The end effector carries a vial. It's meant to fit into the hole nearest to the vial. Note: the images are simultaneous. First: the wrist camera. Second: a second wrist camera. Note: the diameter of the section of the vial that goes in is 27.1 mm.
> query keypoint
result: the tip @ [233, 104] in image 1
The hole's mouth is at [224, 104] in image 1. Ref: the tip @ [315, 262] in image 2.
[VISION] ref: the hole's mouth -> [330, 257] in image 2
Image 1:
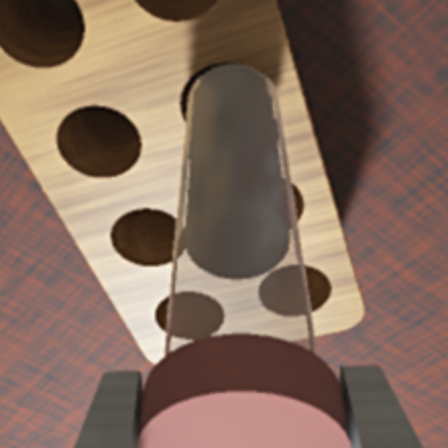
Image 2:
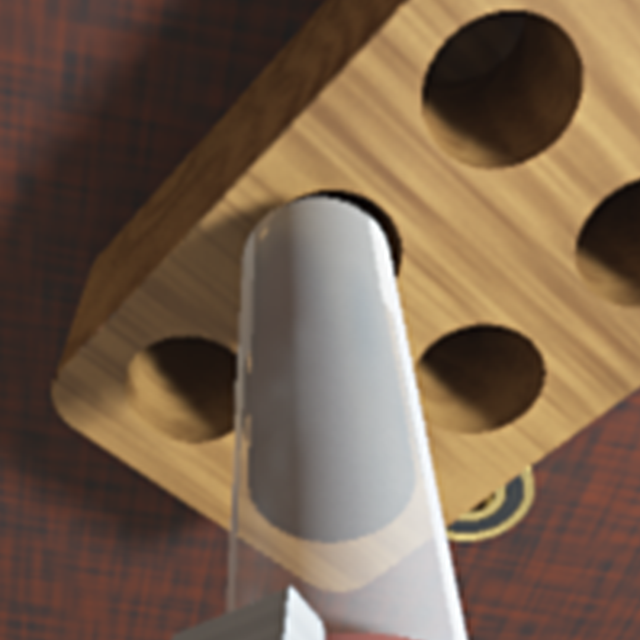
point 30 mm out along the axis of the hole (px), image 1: [227, 158]
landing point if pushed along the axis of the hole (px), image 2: [314, 252]

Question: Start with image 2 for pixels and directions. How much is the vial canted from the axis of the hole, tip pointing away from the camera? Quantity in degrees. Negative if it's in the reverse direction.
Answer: -1
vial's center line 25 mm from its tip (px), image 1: [234, 149]
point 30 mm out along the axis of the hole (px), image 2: [336, 340]
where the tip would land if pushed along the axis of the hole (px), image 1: [232, 98]
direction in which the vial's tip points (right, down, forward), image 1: [0.05, -0.58, 0.81]
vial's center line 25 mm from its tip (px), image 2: [320, 335]

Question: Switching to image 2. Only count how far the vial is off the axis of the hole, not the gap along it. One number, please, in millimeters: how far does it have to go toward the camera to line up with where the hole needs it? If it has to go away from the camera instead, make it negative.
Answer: -1.3 mm

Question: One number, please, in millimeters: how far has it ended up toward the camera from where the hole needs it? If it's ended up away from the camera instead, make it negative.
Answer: +1.3 mm
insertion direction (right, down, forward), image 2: [0.03, -0.58, 0.81]

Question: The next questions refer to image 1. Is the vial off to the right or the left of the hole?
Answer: It's off to the right.

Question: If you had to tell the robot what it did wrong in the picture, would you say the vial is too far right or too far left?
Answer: I'd say it's too far right.

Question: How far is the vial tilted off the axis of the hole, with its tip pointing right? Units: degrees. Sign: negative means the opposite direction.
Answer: 1
